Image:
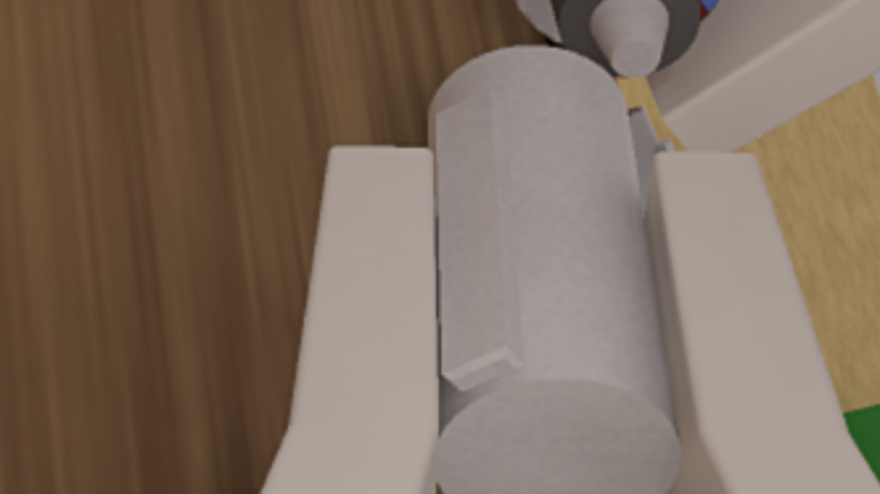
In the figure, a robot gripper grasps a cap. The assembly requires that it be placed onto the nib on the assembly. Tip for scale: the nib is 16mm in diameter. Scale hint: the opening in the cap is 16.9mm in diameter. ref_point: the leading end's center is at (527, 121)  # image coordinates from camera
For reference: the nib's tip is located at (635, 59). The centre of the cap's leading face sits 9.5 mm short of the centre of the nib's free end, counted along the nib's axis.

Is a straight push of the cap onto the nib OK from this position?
No. Shift the cap 11.1 mm right and 1.9 mm farther from the camera. Then push it straight on.
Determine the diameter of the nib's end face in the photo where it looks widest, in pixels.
49 px
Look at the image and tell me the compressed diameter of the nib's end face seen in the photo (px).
37 px
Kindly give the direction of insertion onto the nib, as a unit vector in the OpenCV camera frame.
[0.01, -0.58, 0.81]
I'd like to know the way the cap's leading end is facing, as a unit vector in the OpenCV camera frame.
[0.01, -0.58, 0.81]
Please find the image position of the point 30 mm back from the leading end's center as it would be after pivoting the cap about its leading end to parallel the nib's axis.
(548, 366)
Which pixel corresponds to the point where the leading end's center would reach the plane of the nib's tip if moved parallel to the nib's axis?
(521, 58)
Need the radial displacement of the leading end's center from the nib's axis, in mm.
11.2 mm
